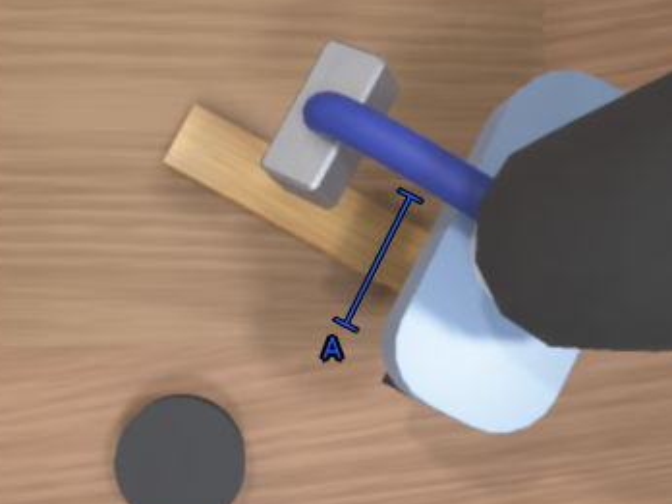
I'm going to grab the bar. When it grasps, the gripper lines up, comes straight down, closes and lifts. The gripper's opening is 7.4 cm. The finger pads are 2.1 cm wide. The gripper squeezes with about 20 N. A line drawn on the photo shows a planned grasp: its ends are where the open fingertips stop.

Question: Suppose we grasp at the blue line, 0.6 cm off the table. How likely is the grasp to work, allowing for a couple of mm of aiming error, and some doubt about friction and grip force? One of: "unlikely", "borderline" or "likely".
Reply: likely
